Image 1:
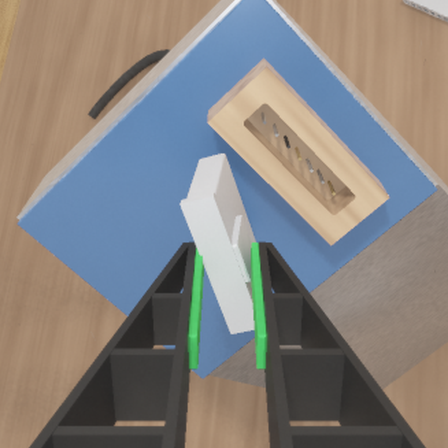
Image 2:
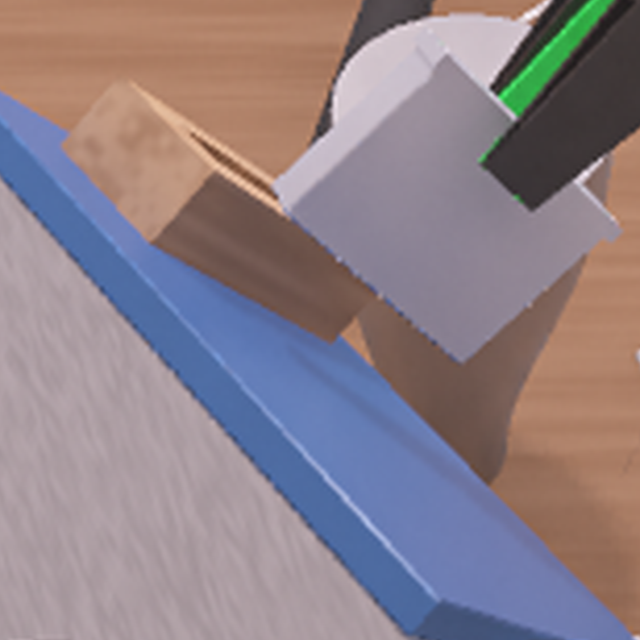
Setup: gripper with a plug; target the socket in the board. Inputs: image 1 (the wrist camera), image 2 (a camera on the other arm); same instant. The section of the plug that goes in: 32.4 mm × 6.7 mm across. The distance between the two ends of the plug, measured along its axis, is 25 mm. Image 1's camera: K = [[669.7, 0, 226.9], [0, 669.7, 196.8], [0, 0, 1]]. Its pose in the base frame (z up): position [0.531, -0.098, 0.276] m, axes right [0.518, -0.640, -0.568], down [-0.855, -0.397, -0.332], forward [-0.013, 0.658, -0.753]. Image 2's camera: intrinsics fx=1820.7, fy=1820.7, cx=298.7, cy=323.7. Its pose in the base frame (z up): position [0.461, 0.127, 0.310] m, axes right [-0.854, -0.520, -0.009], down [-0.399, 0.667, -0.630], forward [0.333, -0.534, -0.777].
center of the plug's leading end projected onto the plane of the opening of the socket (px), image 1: (232,212)
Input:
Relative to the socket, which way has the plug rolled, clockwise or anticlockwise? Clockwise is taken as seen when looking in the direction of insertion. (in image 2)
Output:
clockwise
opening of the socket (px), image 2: (262,185)
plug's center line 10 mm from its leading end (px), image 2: (431,220)
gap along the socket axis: 1.1 mm
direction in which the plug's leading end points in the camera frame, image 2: [-0.72, 0.66, 0.21]
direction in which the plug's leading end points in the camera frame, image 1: [0.09, -0.45, 0.89]
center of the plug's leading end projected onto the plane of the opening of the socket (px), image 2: (361,286)
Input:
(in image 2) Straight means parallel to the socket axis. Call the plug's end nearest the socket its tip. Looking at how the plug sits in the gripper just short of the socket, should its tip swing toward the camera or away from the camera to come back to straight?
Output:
Its tip should swing 5° toward the camera.
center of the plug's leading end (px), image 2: (368,278)
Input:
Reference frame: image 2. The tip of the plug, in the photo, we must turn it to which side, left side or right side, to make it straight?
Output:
right
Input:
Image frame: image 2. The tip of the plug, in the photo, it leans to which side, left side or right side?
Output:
left
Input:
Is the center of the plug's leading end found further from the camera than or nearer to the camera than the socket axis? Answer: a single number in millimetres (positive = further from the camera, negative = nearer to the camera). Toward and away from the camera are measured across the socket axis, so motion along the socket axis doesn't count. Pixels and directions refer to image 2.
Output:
-12.7
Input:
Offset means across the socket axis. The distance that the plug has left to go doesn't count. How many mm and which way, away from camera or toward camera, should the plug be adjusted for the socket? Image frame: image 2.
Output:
12.7 mm away from the camera.
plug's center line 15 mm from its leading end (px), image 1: (226,245)
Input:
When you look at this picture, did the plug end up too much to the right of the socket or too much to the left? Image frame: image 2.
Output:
right
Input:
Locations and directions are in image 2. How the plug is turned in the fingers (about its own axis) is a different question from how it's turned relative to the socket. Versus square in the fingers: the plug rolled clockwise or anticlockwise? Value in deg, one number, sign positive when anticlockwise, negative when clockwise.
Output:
18
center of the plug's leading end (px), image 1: (232,214)
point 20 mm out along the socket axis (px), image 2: (370,60)
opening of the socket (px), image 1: (300,161)
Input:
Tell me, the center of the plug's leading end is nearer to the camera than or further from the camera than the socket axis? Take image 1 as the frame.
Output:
further
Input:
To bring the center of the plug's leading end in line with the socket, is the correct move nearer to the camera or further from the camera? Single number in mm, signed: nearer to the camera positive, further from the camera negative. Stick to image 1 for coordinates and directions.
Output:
10.2
